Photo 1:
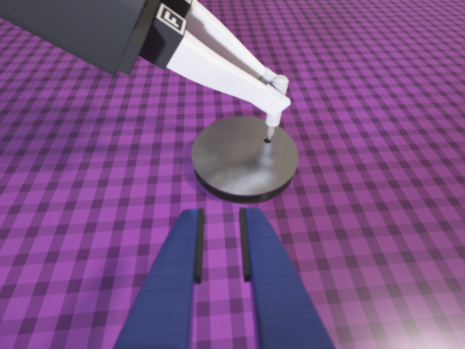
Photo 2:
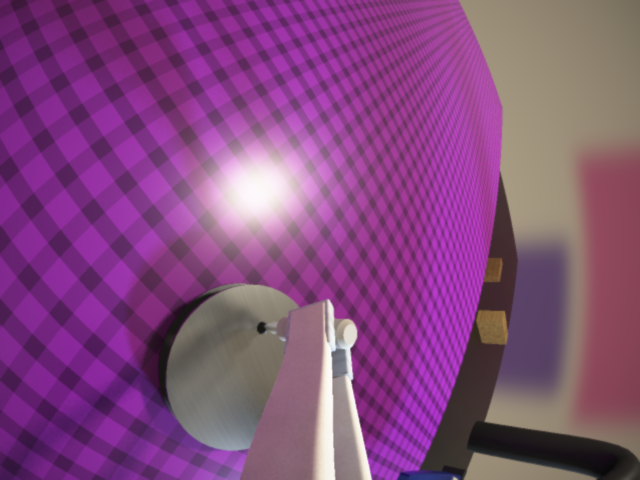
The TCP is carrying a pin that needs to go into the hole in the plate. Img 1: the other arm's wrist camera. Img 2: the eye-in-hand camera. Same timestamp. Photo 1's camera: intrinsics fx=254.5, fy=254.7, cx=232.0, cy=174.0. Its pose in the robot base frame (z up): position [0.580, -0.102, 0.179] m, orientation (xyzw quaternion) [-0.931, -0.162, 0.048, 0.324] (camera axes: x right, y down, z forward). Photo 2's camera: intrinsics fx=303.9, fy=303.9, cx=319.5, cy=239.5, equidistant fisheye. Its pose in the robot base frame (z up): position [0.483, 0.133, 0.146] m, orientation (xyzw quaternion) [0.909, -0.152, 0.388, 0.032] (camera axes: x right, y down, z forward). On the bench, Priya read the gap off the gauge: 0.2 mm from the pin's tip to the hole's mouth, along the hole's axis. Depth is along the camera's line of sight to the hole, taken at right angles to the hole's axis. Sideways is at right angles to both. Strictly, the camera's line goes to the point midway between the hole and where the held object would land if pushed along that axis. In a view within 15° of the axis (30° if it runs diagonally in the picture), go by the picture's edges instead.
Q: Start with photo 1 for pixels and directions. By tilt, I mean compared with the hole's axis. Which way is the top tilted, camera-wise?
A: Away from the camera.

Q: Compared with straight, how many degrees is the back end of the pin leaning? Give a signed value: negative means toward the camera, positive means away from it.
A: +6°
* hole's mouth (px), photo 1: (267, 140)
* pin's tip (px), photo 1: (268, 140)
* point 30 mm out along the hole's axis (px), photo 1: (271, 114)
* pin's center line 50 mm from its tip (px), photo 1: (278, 89)
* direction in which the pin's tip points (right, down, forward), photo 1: [-0.05, 0.69, 0.72]
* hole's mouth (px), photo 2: (262, 328)
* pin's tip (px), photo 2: (264, 326)
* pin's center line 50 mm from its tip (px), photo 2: (332, 333)
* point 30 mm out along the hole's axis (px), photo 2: (300, 338)
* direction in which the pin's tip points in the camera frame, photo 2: [-0.69, 0.16, 0.71]
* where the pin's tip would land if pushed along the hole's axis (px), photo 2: (264, 326)
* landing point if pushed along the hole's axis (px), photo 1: (268, 140)
